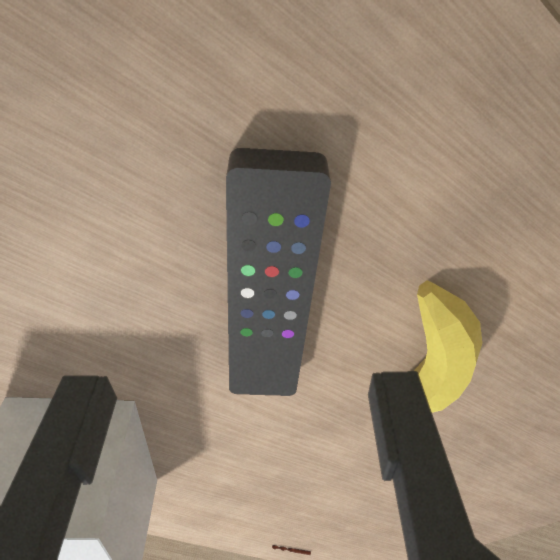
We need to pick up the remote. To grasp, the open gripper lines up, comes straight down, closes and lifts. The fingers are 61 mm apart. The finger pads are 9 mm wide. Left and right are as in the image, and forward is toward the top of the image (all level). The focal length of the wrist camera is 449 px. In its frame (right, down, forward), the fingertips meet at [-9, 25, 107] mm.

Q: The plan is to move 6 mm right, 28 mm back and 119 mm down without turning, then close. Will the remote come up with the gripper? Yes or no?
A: Yes

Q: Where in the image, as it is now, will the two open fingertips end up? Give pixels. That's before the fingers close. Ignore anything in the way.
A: [206, 205] and [335, 203]

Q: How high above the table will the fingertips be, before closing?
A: 7 mm

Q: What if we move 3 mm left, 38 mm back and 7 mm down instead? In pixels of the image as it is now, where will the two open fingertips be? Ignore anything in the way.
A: [139, 437] and [339, 435]

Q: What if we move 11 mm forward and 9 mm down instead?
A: [111, 324] and [369, 321]

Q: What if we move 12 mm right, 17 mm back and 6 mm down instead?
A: [177, 401] and [400, 398]

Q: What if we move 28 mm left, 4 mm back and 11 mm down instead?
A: [22, 359] and [254, 356]

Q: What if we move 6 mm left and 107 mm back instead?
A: [164, 537] and [316, 536]

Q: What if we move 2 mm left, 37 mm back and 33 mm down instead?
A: [160, 366] and [335, 364]
